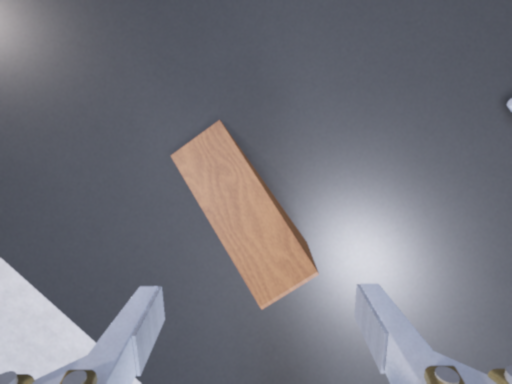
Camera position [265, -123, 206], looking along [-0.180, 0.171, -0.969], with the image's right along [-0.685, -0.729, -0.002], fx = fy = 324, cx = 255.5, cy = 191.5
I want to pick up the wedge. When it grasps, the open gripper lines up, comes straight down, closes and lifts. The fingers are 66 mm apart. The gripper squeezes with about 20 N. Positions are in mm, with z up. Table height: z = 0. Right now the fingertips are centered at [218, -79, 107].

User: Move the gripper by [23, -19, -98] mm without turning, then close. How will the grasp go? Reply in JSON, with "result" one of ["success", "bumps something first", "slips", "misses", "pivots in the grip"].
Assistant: {"result": "bumps something first"}

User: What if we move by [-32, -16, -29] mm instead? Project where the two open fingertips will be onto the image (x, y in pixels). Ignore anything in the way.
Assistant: [259, 289] and [408, 287]

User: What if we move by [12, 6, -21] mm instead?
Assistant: [146, 262] and [309, 260]

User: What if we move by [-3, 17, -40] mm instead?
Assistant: [166, 279] and [305, 277]

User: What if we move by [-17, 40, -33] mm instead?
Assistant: [151, 335] and [290, 333]

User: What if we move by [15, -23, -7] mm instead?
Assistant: [182, 221] and [374, 219]
